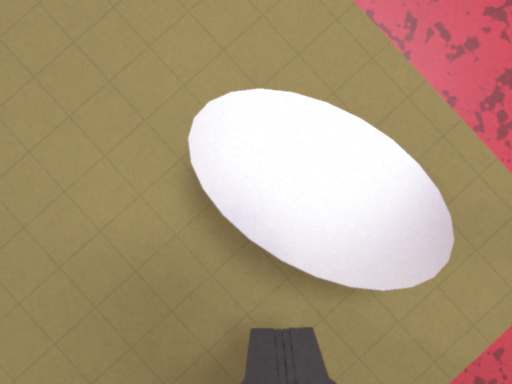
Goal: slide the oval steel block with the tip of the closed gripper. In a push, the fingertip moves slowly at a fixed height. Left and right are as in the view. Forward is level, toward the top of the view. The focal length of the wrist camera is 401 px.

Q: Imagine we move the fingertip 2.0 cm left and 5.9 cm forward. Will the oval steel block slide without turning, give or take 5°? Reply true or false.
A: false

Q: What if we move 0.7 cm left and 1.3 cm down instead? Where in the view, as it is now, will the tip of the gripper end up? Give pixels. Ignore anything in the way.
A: (261, 333)
